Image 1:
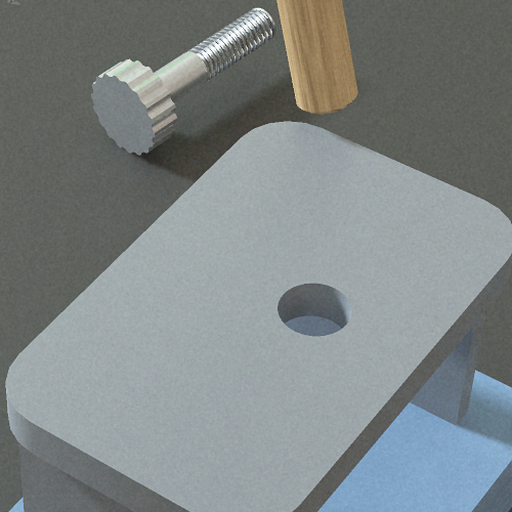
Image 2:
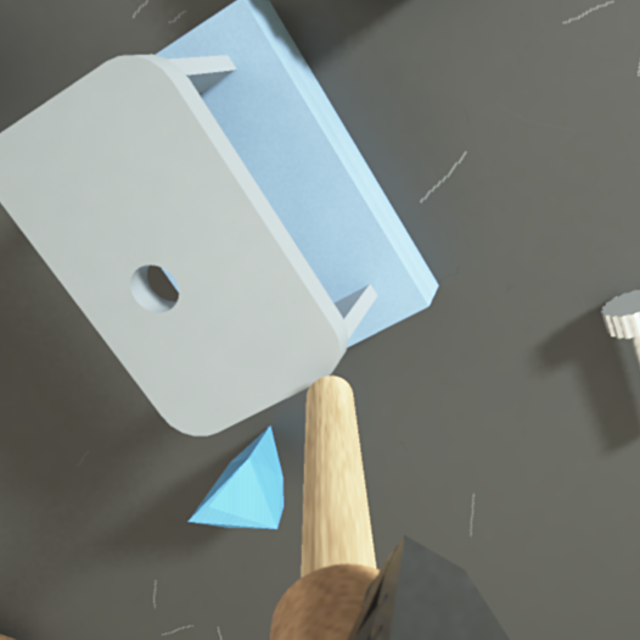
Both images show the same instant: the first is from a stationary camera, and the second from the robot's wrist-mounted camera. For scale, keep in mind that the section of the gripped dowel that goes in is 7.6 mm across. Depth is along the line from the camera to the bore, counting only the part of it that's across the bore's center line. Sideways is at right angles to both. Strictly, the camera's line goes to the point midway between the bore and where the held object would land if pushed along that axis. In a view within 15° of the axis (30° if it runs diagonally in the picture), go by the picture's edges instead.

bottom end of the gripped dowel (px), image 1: [327, 101]
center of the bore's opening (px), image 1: [314, 309]
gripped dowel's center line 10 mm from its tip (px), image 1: [314, 28]
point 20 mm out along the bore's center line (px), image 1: [326, 178]
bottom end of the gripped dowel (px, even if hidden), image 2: [329, 396]
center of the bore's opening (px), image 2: [154, 288]
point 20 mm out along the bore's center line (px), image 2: [83, 334]
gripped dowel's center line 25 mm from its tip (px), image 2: [333, 461]
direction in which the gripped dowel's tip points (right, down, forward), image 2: [-0.22, -0.25, 0.94]
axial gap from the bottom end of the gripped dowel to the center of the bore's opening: 0.0022 m
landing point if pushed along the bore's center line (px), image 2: [333, 390]
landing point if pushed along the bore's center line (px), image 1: [326, 114]
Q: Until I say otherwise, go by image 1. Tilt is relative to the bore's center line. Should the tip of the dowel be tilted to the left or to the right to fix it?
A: The tip should be tilted to the left.
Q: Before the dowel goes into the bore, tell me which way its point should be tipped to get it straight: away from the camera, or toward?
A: Away
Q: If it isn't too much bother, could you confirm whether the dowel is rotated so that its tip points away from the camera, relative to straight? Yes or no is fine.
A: No
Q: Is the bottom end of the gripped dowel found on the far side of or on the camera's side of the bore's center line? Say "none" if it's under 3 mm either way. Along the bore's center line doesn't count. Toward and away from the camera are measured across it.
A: far side
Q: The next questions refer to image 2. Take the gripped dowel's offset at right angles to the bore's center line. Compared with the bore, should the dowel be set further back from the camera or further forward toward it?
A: Further back
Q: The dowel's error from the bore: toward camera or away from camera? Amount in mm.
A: Toward camera, 8.7 mm.
